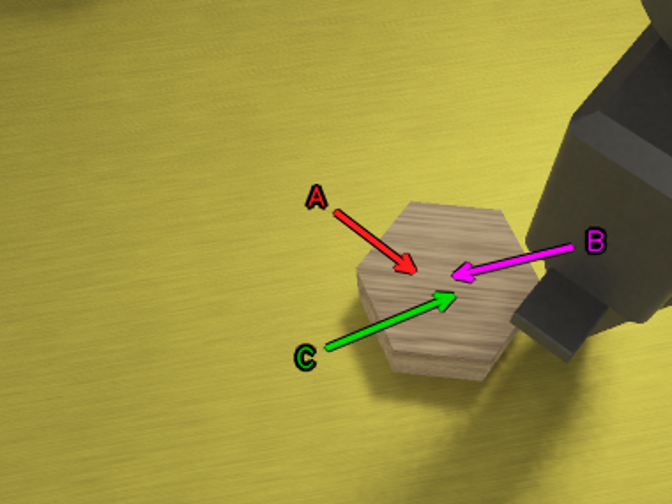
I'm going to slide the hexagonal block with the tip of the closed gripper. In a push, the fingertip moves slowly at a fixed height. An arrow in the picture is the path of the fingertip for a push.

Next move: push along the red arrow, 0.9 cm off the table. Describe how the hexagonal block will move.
It slides along with almost no turn.
